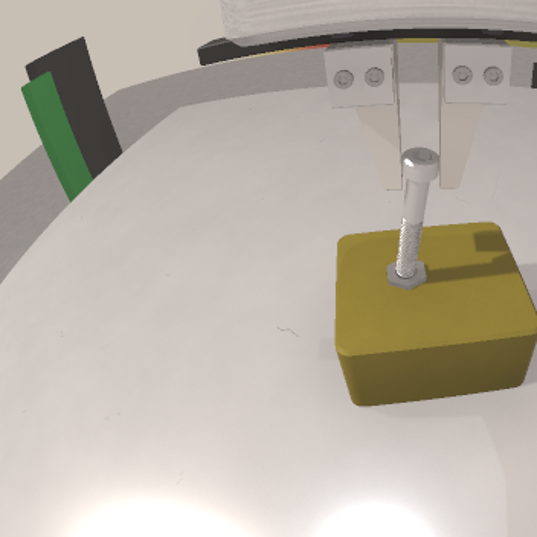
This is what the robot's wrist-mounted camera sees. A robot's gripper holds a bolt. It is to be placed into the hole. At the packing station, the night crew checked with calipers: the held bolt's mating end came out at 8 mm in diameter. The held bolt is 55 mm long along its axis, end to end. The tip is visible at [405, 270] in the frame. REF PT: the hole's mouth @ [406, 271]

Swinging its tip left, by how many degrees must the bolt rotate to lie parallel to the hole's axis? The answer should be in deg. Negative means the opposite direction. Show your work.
Tip at [405, 270]
50 mm back along its center line: [420, 168]
If it were straight, that would be at [399, 160]
The difference has a component of 20.2 px right
At about 3.06 px/mm, that's 20.2 / 3.06 = 6.6 mm
Its back end leans asin(6.6 / 50) = 8° that way, so its tip points left
Final answer: -8

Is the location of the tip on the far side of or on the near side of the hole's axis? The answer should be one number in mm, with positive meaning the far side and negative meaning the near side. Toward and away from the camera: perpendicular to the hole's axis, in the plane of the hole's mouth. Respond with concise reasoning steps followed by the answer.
Tip at [405, 270], hole at [406, 271]
Gap along the axis ≈ 3.6 mm
Pushed straight in, it lands at [405, 276]
Its miss has a component of 5.7 px to the near side
Scale that way ≈ 1.63 px/mm
Offset = 5.7 / 1.63 = 3.5 mm
Final answer: -3.5

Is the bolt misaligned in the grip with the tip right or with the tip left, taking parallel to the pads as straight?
Left

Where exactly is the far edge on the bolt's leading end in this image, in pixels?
[405, 263]

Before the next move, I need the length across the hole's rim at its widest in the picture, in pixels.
20 px

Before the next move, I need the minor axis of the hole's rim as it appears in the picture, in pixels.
14 px

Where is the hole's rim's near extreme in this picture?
[406, 278]
